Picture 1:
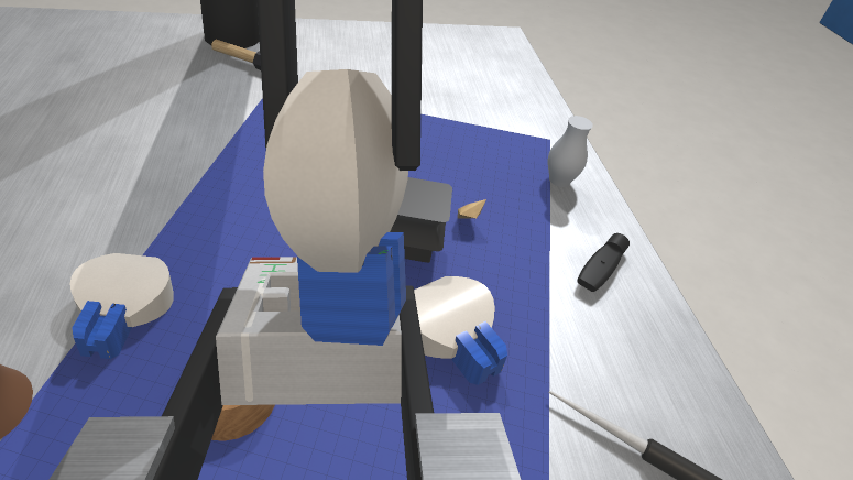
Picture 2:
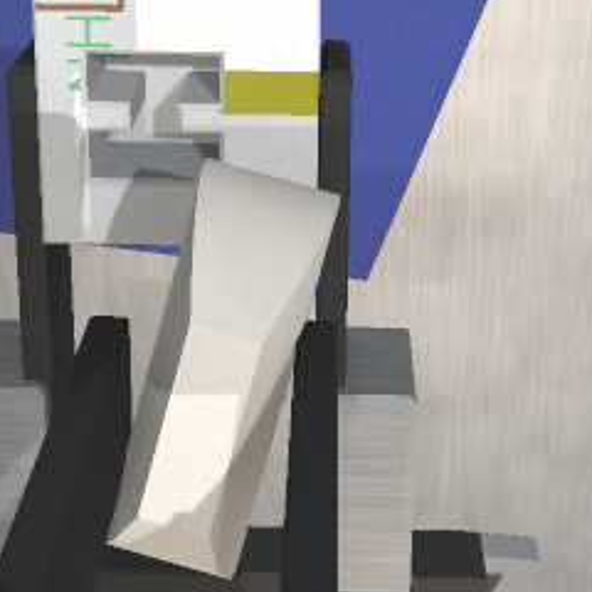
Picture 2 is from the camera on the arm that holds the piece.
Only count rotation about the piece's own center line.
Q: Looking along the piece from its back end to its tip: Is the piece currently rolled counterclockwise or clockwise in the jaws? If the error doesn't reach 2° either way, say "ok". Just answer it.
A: clockwise
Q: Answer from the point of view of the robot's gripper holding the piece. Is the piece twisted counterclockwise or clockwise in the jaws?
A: clockwise
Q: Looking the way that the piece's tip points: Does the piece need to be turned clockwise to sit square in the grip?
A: no
